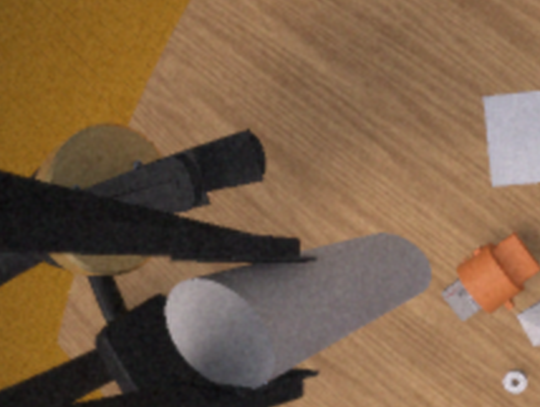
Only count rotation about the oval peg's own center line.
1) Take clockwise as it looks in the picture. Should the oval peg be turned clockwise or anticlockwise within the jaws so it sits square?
anticlockwise
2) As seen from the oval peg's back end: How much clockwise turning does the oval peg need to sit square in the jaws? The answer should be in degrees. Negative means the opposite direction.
-21
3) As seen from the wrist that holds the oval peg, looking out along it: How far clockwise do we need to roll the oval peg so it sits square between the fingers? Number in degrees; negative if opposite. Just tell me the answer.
-21
